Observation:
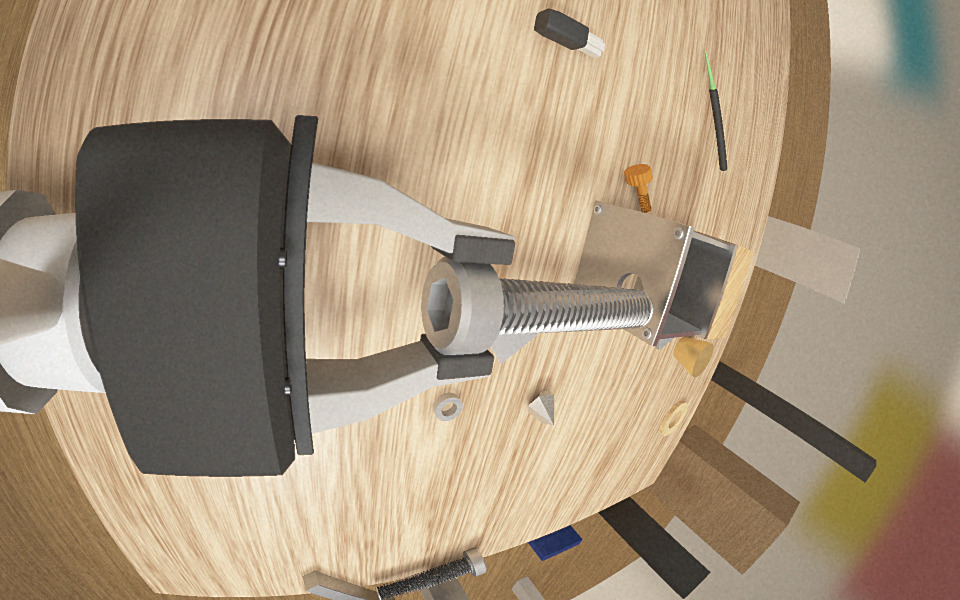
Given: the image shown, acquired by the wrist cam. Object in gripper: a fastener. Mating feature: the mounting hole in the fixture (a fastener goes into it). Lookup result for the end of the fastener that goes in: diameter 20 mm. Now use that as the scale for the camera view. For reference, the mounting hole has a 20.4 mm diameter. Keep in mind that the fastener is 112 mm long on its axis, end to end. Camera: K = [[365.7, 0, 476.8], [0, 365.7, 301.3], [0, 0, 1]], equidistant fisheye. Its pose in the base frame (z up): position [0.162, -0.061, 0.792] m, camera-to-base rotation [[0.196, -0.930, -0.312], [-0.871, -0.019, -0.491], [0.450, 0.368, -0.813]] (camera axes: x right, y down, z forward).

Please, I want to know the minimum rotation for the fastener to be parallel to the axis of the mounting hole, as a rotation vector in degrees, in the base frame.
[-4, 0, 2]

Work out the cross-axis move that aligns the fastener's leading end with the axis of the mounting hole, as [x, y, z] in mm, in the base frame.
[2.9, 0.0, -21.0]

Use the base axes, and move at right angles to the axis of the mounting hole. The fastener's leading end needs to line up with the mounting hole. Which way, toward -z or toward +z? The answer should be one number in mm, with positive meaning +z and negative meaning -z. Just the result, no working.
-21.0

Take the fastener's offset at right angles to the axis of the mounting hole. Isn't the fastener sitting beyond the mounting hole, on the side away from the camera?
No

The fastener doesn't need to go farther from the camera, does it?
Yes, it does.

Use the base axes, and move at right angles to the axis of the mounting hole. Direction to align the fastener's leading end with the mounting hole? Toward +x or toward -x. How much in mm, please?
+x, 2.9 mm

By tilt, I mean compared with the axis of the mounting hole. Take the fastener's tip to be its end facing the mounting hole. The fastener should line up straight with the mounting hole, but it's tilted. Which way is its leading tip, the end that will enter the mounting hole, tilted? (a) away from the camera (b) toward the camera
a

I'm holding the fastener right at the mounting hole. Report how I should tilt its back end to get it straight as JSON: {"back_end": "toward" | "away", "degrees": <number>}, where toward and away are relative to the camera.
{"back_end": "away", "degrees": 4}
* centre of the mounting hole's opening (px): (629, 290)
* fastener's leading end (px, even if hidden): (637, 308)
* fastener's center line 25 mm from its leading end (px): (610, 308)
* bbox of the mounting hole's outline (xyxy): [616, 273, 643, 308]
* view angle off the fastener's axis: 31°
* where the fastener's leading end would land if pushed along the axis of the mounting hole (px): (655, 309)
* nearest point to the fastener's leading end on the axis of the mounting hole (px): (611, 289)
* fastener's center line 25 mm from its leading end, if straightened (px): (607, 308)
